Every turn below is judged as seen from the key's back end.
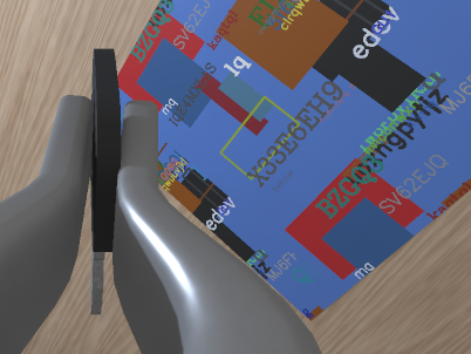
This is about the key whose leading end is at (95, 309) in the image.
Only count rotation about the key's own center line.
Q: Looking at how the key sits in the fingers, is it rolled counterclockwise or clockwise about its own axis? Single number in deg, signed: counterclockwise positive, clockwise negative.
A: 7
